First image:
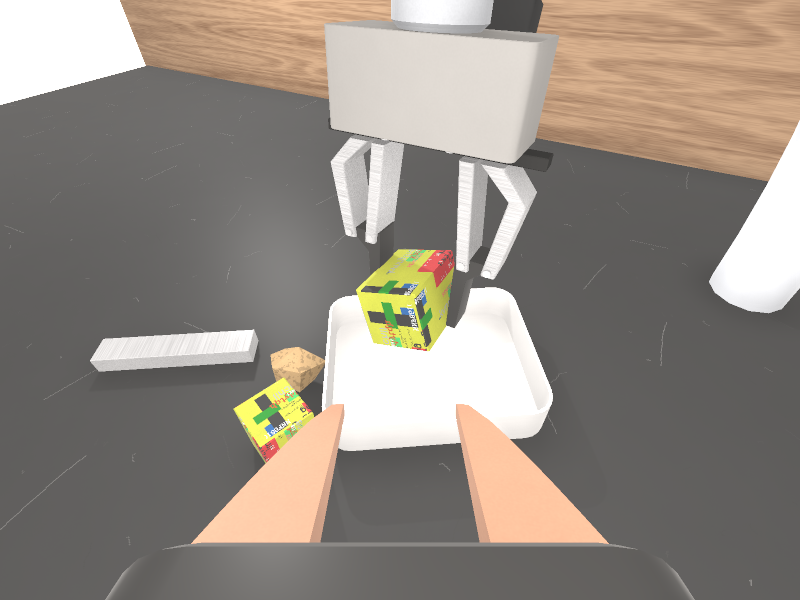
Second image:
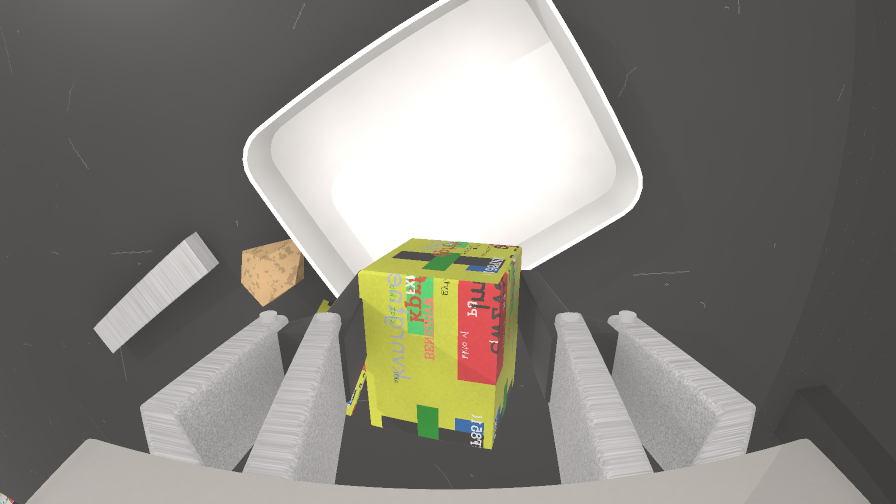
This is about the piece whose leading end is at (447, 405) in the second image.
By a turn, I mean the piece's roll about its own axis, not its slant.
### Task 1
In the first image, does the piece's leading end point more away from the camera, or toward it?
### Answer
Toward
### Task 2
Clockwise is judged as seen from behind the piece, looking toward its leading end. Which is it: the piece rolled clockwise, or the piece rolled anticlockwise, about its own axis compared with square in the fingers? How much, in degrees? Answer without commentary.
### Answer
17° clockwise
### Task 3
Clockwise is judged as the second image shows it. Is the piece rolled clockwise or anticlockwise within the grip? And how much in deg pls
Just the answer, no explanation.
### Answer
17° clockwise
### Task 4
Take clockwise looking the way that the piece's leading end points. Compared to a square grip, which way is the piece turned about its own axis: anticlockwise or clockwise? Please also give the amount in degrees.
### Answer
17° clockwise
